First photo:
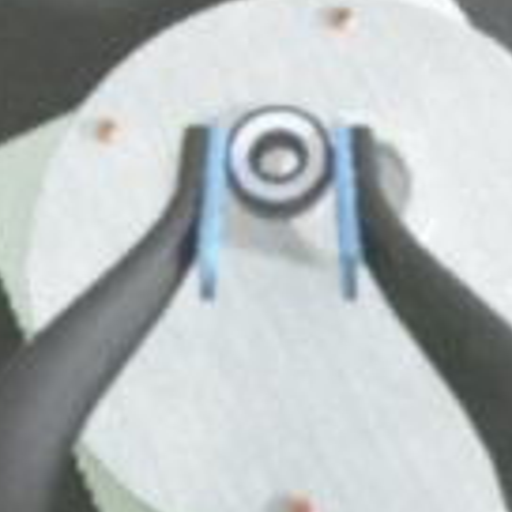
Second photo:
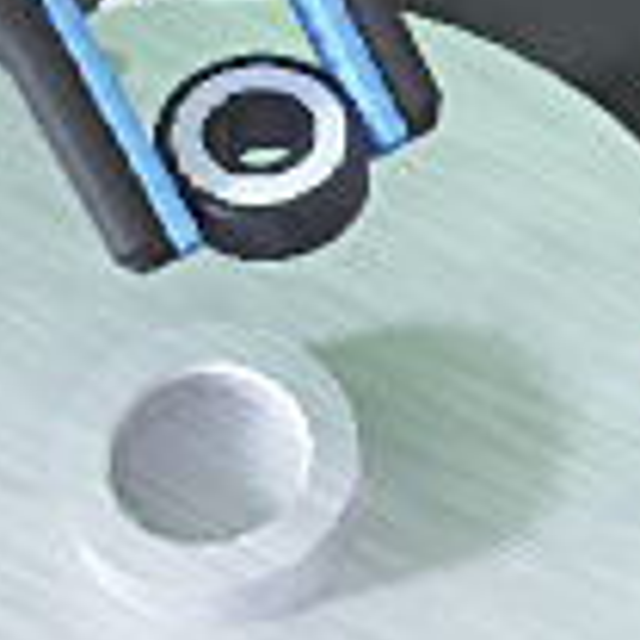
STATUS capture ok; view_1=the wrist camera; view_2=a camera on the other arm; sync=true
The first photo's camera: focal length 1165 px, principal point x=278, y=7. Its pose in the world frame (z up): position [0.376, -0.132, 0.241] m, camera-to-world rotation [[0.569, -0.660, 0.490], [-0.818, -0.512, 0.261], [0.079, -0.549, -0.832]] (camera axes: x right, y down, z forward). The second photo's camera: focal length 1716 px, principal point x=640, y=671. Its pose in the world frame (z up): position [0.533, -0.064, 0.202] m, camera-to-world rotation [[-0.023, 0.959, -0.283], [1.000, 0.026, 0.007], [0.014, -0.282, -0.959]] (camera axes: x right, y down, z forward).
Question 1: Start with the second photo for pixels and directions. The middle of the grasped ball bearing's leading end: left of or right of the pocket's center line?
Right

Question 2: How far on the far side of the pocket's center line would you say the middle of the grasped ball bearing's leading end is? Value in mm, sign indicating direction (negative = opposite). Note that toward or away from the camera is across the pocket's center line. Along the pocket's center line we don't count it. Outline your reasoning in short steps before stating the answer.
The second photo: leading end at x=268, y=178, pocket at x=206, y=452
The first photo: leading end at x=279, y=168, pocket at x=360, y=182
Let g be the gap along the axis, d the offset away from the second photo's camera, and s the offset to the right in the second photo
s ≈ 11.7 mm
In the second photo it looks 20.6 mm out along the axis: 0.51 g + 0.86 d - 0.06 s = 20.6
In the first photo it looks 0.7 mm out along the axis: 0.38 g - 0.92 d + 0.14 s = 0.7
Solving: g = 23.6 mm, d = 10.8 mm
=> 10.8
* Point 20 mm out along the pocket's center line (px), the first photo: x=365, y=137
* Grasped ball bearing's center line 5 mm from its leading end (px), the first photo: x=278, y=157
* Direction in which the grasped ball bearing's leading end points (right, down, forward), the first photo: [0.04, 0.48, 0.88]
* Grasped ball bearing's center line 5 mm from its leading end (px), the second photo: x=260, y=138
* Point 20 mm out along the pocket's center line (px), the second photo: x=167, y=336
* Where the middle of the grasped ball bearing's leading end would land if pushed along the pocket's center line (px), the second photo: x=300, y=332
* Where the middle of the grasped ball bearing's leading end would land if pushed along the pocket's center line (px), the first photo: x=281, y=219
